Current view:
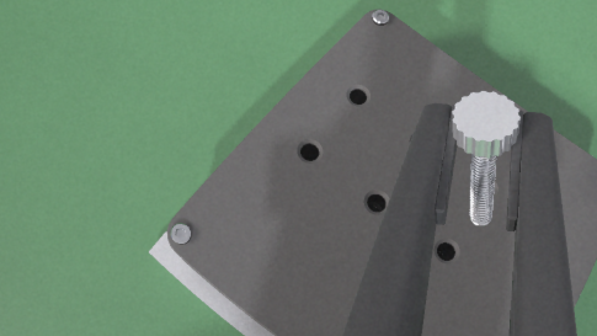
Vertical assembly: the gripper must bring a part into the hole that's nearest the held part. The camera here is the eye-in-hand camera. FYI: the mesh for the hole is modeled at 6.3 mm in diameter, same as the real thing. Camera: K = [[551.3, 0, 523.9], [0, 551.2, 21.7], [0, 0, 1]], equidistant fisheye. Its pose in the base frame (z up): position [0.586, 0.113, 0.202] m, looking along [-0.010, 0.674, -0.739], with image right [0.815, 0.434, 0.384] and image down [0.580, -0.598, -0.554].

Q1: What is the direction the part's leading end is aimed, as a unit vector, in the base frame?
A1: [0.38, -0.09, -0.92]
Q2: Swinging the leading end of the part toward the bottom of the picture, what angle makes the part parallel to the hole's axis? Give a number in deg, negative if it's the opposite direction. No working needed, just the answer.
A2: -15
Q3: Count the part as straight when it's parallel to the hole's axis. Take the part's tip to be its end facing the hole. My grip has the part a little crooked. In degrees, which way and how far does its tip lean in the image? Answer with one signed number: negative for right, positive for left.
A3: -17°
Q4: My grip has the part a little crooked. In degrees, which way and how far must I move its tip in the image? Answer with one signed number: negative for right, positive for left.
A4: 17°
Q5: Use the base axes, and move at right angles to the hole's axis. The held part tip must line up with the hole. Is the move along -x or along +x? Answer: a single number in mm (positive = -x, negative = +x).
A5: -1.1
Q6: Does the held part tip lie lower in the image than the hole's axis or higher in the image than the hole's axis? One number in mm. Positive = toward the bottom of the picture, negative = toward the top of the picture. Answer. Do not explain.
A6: -2.9
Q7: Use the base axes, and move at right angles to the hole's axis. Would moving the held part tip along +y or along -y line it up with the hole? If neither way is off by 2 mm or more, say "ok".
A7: -y
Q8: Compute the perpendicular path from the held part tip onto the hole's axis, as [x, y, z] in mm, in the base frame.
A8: [1.1, -2.7, 0.0]
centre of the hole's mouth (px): (447, 251)
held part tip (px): (480, 217)
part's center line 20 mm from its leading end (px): (483, 174)
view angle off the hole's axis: 19 degrees
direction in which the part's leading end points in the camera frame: [-0.09, 0.78, 0.62]
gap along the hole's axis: 32.5 mm
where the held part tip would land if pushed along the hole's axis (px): (448, 242)
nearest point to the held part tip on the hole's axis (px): (479, 227)
